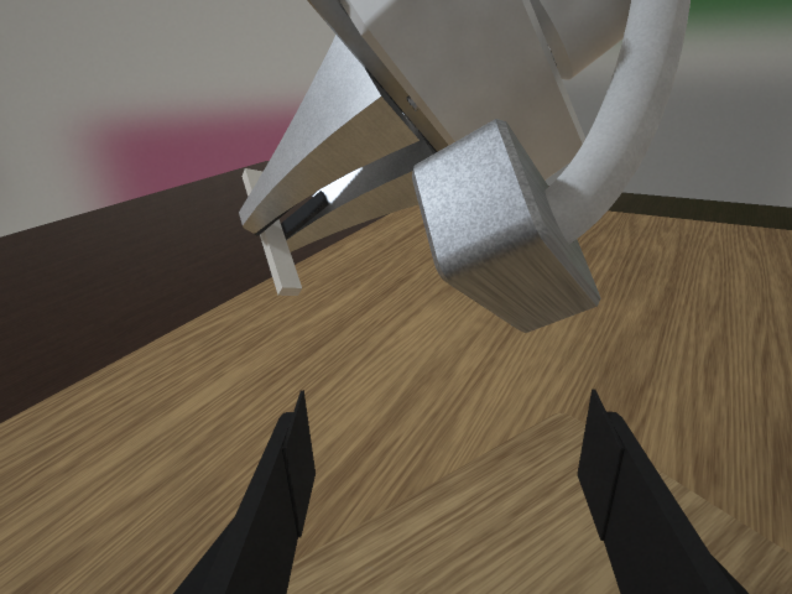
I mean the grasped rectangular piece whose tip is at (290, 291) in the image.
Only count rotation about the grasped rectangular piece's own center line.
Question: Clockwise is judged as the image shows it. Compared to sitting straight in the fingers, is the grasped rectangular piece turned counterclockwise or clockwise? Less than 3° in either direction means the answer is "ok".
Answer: counterclockwise

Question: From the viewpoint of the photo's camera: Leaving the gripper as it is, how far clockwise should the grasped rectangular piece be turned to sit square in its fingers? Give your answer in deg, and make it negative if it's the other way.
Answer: 26
